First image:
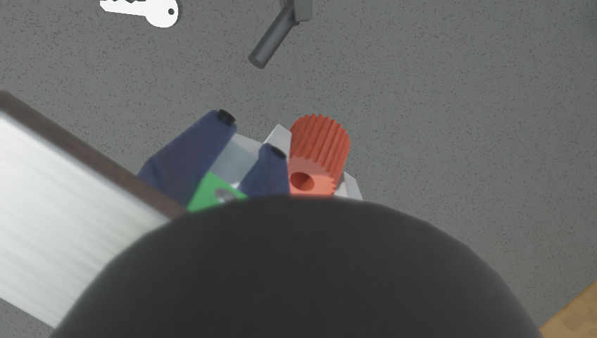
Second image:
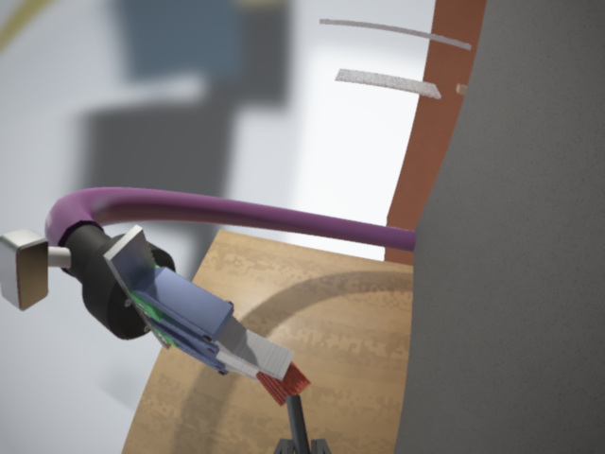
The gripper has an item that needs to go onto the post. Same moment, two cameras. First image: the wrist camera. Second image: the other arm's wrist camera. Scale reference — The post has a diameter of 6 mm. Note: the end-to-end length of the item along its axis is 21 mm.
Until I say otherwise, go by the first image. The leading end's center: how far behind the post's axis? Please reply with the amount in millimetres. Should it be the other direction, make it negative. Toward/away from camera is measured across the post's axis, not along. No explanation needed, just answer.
9.8
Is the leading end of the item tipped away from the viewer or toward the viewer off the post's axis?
Away
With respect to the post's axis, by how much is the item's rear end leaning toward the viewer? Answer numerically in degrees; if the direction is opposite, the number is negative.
31
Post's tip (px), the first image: (255, 62)
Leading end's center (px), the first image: (320, 138)
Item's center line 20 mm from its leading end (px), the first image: (303, 178)
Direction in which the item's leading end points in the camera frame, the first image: [0.29, -0.66, 0.69]
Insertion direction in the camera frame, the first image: [0.52, -0.82, 0.23]
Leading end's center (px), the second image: (296, 395)
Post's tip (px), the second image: (292, 396)
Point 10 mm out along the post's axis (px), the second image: (289, 373)
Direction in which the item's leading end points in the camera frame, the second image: [0.65, 0.58, -0.49]
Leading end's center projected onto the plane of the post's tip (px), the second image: (297, 404)
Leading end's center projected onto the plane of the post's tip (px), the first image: (328, 125)
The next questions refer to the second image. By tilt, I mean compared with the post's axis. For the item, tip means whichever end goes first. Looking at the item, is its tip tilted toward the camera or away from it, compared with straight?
away
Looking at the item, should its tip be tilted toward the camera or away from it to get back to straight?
toward
